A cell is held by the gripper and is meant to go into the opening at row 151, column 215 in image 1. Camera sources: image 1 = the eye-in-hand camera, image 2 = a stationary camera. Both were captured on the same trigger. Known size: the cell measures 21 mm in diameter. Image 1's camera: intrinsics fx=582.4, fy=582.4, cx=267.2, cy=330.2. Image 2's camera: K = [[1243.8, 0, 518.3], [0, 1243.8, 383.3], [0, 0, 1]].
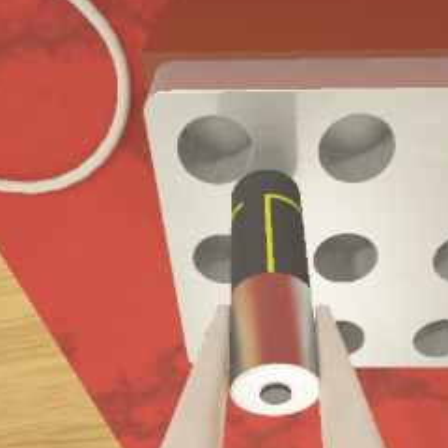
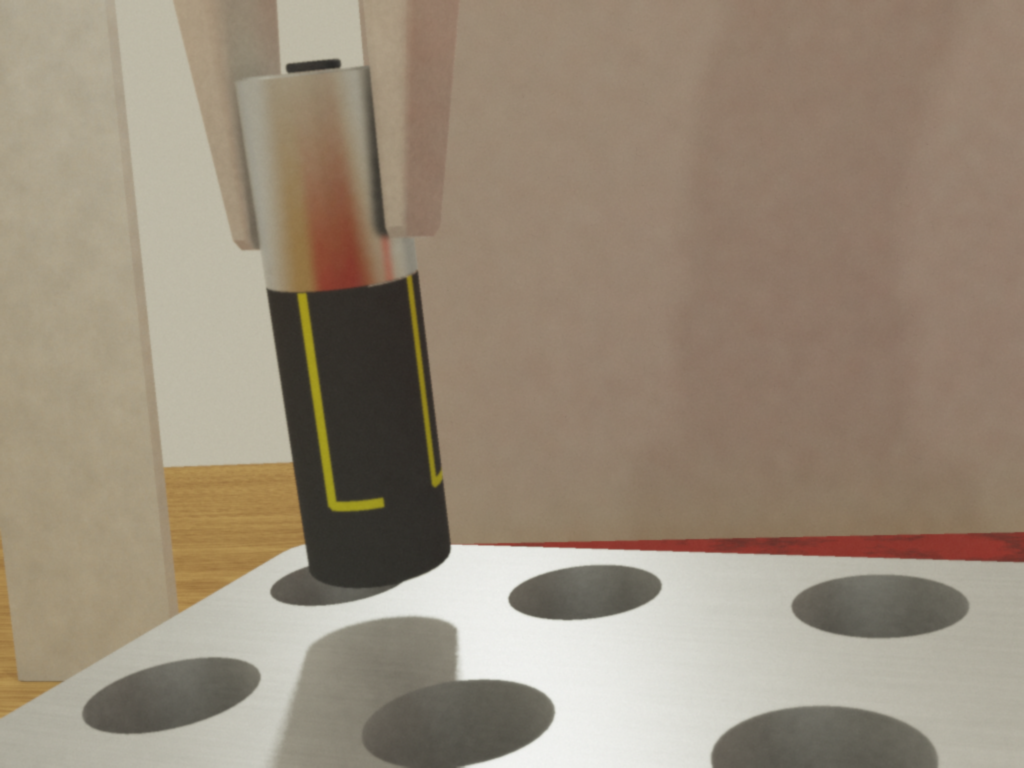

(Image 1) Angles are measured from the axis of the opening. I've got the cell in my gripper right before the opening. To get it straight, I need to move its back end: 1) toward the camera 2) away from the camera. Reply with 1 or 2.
1

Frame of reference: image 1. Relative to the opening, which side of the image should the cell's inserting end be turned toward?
Right

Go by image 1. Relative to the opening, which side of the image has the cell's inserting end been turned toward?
Left

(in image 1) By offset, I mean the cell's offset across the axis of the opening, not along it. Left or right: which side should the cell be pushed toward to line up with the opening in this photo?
left

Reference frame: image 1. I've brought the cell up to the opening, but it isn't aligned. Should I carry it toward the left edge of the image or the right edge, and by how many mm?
The left edge, 16.1 mm

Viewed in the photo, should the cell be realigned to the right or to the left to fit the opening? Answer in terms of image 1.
Left

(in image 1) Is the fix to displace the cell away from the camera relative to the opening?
No

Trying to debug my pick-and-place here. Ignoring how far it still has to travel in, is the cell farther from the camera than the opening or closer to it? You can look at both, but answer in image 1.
Farther

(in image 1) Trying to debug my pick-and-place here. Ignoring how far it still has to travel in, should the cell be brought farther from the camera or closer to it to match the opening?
Closer
